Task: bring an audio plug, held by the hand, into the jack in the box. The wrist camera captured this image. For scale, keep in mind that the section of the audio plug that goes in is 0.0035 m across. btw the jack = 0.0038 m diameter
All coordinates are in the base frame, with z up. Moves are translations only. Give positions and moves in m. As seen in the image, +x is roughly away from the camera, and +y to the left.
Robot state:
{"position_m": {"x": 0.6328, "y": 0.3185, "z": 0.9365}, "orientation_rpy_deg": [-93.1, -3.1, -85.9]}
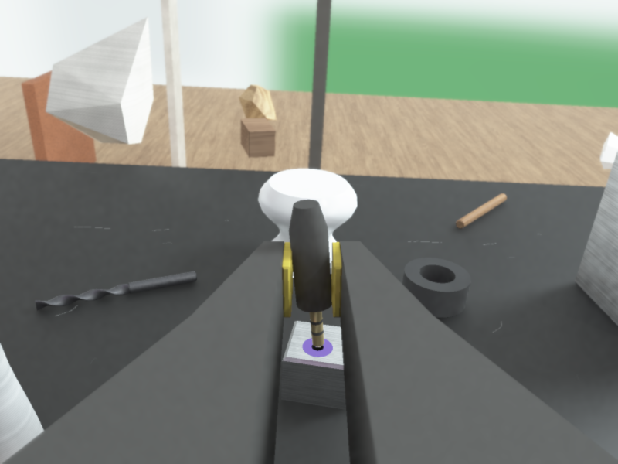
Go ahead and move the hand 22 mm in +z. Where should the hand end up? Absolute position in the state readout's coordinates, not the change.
{"x": 0.6328, "y": 0.3185, "z": 0.9585}
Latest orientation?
[-93.1, -3.1, -85.9]
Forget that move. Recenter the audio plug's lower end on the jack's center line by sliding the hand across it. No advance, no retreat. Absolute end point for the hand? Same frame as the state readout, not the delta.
{"x": 0.6425, "y": 0.3188, "z": 0.9365}
